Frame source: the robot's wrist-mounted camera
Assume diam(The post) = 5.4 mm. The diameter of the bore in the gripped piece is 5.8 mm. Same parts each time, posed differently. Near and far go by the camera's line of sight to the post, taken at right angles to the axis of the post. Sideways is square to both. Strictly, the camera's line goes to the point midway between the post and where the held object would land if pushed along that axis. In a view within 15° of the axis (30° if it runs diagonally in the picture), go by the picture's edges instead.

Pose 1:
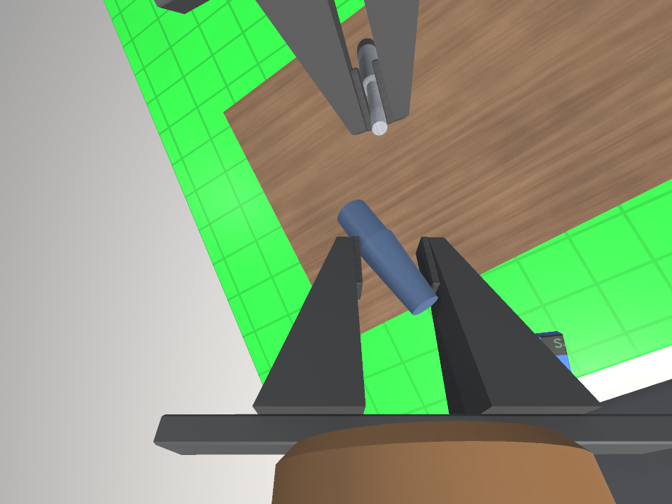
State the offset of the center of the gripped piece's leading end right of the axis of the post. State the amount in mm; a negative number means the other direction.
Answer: -13.4
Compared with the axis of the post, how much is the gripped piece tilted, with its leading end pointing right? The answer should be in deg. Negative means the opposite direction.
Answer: -28
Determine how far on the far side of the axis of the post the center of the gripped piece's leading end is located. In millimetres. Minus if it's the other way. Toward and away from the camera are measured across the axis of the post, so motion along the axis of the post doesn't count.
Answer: 26.8
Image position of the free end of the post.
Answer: [379, 128]
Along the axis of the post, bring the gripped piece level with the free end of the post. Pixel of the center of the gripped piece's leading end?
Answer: [350, 190]
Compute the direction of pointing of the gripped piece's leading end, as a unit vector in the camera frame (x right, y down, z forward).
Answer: [-0.48, -0.71, 0.51]

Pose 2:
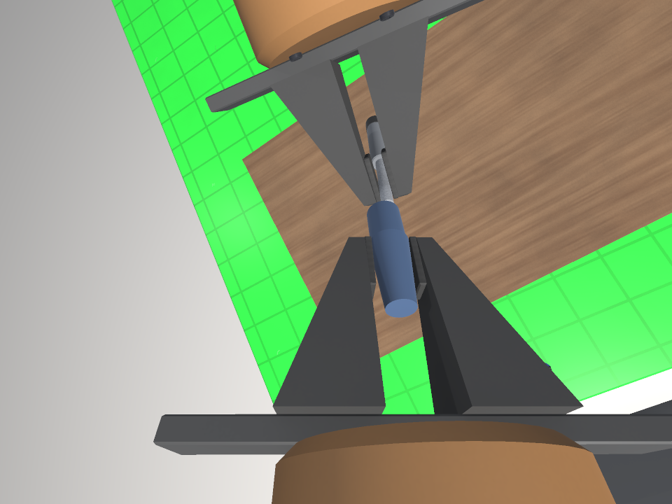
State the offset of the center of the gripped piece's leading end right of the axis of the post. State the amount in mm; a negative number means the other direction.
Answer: -2.6
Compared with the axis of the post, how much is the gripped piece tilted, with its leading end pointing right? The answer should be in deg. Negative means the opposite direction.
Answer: -2
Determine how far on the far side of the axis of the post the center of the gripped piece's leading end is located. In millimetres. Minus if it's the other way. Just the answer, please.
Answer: -2.6
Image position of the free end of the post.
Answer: [387, 204]
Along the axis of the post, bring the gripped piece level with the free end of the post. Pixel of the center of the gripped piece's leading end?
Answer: [381, 201]
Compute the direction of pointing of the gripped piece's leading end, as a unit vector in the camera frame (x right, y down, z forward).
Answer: [-0.01, -0.71, 0.71]

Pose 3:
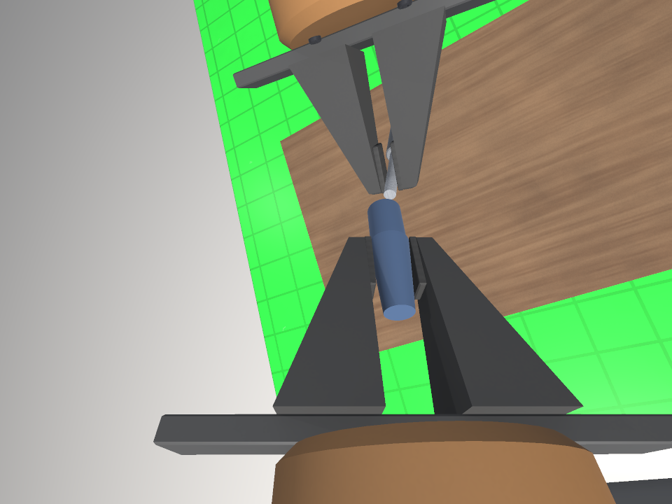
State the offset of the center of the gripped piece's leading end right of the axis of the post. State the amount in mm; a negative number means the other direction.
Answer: -1.5
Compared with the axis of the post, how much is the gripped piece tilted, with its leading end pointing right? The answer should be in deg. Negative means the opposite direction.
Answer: -12
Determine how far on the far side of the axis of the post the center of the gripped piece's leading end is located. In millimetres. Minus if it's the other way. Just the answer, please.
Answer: -1.3
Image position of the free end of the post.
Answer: [389, 194]
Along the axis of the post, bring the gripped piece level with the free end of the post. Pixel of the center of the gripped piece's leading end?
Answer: [386, 191]
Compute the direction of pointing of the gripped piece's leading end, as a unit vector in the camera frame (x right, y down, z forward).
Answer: [0.00, -0.76, 0.65]

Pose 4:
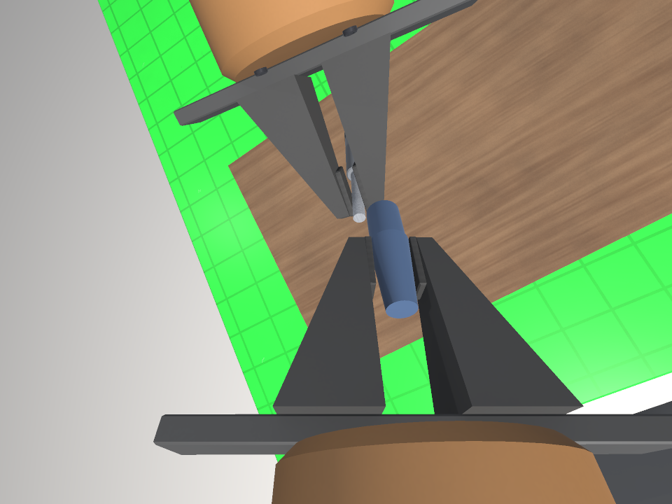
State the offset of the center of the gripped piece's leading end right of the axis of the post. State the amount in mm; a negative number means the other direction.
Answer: 9.8
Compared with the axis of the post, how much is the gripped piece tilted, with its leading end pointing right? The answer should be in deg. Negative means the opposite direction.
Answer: -2
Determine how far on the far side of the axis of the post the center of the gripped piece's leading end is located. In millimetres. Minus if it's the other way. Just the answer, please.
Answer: -3.8
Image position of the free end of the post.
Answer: [359, 218]
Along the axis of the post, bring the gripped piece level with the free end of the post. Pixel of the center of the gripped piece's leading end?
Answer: [381, 208]
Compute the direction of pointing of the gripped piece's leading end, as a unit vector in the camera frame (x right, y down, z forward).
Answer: [-0.02, -0.72, 0.69]

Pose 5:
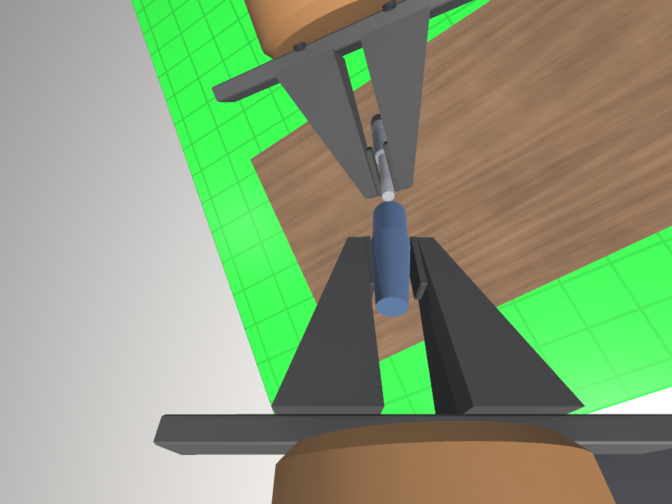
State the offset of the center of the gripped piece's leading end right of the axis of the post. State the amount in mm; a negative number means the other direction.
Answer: -0.5
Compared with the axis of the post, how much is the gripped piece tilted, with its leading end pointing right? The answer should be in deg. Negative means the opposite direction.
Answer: 3
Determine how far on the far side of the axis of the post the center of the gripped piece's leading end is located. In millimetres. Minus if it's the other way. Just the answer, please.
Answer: 1.2
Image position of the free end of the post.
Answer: [388, 196]
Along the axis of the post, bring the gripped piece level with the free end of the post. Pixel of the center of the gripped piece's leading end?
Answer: [387, 198]
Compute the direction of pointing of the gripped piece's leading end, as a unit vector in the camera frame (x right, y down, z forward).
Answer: [0.11, -0.69, 0.71]

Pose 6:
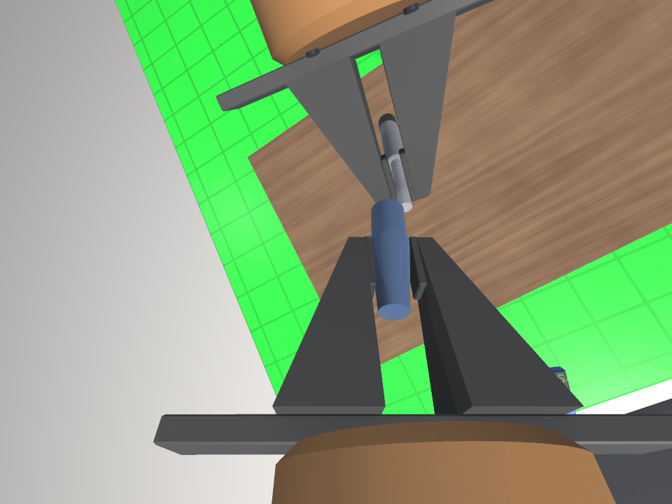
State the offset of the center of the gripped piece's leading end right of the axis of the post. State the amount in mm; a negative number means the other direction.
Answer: -7.6
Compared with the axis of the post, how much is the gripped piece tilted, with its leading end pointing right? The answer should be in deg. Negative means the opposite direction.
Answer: 3
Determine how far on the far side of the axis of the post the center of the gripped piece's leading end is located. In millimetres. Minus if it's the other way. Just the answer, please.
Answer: -2.9
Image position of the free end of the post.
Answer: [405, 207]
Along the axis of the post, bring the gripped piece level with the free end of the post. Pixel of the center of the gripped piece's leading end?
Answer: [386, 206]
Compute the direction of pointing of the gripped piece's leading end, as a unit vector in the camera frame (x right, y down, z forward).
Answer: [0.06, -0.75, 0.65]

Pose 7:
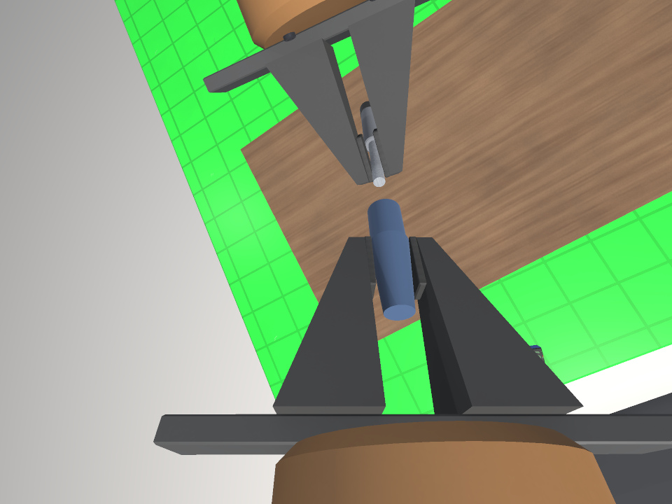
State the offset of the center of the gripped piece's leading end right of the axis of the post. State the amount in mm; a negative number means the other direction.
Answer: 0.0
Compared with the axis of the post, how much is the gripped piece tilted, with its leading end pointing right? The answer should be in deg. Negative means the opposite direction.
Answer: 0
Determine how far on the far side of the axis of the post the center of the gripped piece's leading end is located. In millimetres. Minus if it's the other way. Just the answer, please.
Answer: 0.0
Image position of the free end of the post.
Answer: [379, 182]
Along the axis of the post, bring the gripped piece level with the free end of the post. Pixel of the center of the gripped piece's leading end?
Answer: [379, 182]
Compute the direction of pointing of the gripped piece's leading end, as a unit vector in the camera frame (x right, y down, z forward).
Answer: [0.00, -0.76, 0.65]

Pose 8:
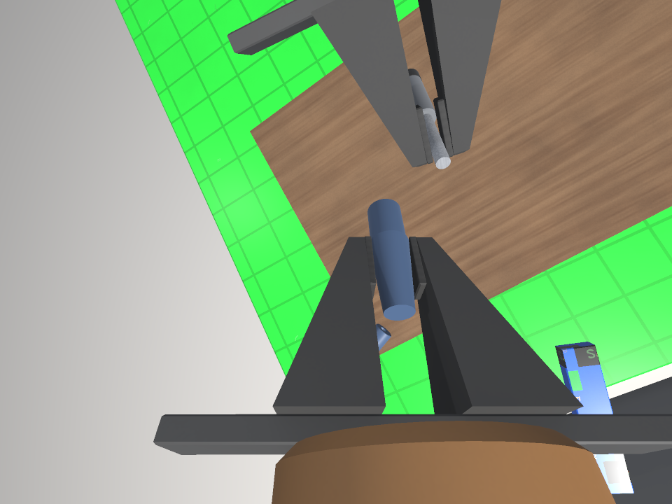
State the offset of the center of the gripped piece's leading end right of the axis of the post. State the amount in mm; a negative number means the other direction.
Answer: -26.2
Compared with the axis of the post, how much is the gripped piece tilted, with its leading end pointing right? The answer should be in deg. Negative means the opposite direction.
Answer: 0
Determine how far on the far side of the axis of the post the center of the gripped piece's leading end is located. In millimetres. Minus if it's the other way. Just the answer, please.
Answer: 9.6
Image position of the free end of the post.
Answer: [443, 163]
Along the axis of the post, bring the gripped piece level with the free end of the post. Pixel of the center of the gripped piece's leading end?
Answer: [382, 201]
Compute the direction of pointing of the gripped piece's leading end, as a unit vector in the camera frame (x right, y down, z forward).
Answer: [0.00, -0.76, 0.65]
